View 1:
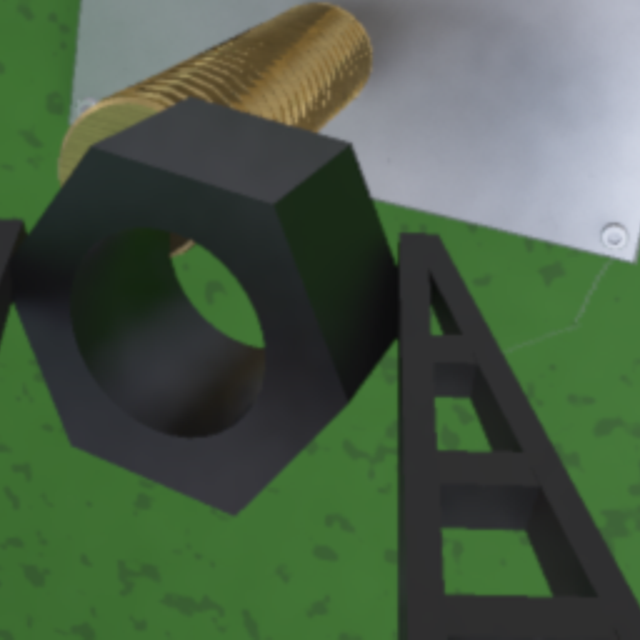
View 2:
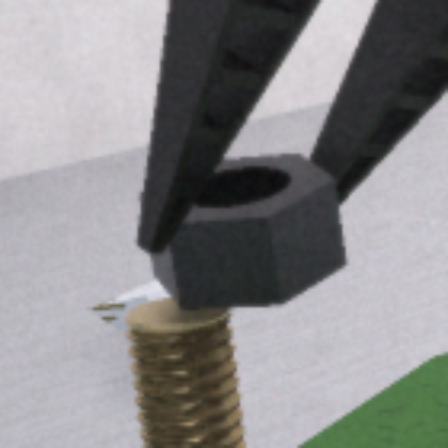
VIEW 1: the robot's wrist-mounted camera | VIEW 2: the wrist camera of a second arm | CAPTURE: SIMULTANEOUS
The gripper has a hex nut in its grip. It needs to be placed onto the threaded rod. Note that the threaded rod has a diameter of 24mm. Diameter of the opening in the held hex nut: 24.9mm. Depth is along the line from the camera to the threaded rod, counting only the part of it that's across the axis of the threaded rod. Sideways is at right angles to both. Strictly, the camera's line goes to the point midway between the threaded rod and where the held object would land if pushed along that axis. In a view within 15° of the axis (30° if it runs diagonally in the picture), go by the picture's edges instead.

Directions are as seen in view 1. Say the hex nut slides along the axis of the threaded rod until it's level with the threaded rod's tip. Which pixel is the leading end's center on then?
(264, 246)
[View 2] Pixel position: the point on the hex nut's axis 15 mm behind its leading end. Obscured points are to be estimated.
(238, 209)
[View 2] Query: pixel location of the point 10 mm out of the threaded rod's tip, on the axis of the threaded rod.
(171, 265)
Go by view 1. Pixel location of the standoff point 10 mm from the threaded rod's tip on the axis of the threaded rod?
(96, 207)
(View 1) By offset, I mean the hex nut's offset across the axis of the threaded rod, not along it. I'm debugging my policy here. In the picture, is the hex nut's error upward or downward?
Downward
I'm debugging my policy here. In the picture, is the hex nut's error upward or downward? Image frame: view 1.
Downward
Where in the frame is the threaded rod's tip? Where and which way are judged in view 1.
(133, 182)
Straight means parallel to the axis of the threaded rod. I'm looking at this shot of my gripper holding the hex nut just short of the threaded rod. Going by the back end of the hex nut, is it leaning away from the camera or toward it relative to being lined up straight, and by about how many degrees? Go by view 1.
Away from the camera, 8°
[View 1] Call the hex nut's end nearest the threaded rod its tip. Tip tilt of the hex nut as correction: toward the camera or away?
As correction, the tip should be tilted 8° away from the camera.
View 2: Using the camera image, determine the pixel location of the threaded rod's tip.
(176, 309)
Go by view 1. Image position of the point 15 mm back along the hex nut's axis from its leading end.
(190, 312)
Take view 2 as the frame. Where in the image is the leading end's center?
(248, 271)
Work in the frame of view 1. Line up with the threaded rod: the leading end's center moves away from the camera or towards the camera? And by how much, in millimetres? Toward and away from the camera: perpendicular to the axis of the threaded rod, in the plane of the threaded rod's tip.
8.7 mm away
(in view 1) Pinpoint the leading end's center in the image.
(253, 258)
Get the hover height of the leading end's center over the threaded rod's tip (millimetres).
3.9
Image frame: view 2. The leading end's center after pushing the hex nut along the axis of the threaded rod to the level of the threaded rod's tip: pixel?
(250, 288)
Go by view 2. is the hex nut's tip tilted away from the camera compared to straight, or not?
yes
